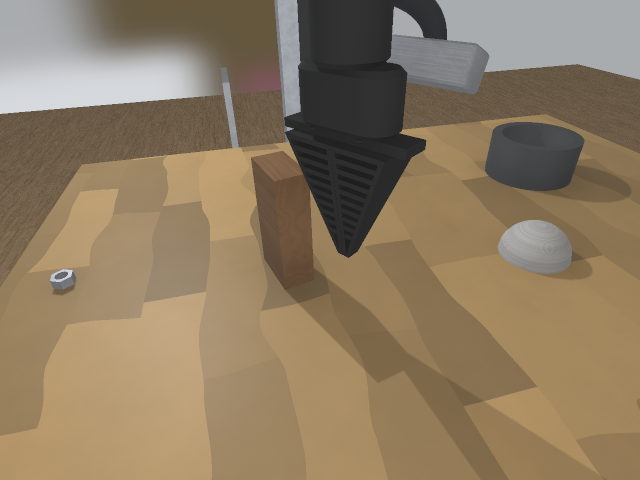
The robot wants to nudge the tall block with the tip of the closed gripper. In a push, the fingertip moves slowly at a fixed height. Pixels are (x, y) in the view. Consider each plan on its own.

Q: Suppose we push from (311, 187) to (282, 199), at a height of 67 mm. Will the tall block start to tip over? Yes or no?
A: Yes

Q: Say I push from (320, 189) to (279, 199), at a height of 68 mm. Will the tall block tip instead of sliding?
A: Yes
